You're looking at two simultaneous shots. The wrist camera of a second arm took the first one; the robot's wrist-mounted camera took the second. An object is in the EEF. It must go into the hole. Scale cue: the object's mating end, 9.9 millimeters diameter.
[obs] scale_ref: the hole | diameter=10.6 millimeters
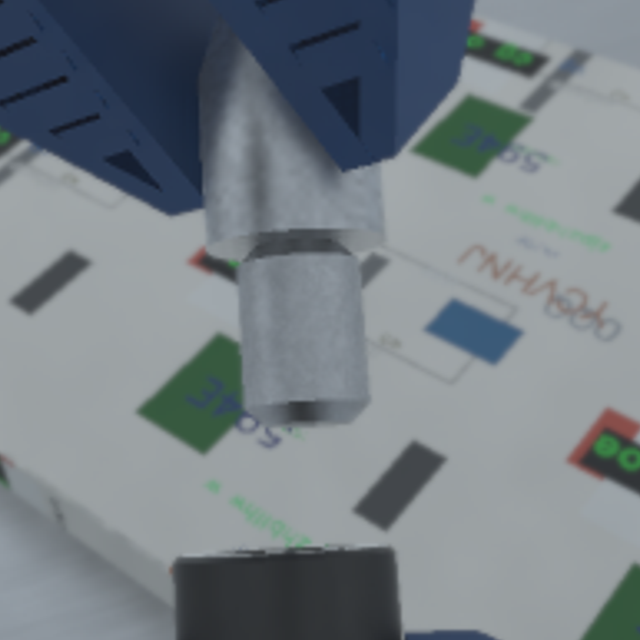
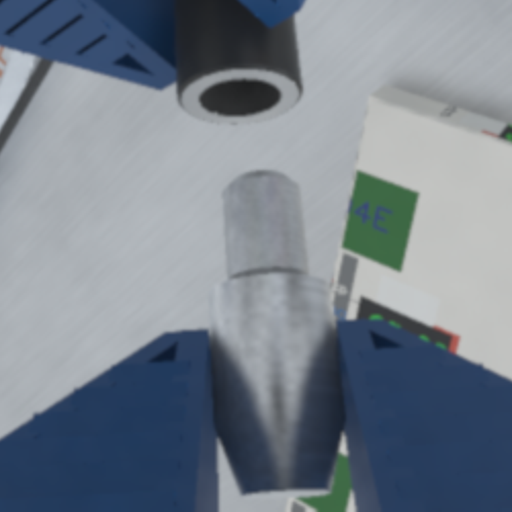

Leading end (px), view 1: [308, 424]
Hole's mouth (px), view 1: [283, 550]
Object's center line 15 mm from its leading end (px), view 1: [295, 233]
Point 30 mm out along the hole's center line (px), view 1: [258, 147]
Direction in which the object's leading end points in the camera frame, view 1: [0.05, 0.96, -0.29]
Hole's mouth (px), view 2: [240, 98]
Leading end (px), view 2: [260, 180]
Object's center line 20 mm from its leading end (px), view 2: [273, 344]
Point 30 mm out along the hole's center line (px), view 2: [257, 343]
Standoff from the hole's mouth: 9.0 mm
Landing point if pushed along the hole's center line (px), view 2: [255, 116]
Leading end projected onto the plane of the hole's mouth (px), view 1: [317, 547]

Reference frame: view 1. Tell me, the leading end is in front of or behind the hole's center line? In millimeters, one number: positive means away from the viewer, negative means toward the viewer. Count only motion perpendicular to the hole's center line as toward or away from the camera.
5.4

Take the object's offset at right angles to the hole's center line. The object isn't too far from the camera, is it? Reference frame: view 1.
Yes, it is.

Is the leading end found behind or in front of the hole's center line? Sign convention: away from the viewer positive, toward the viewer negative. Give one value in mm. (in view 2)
5.7

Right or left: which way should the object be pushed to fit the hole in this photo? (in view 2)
It should be pushed to the left.

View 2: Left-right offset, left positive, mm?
-1.8 mm
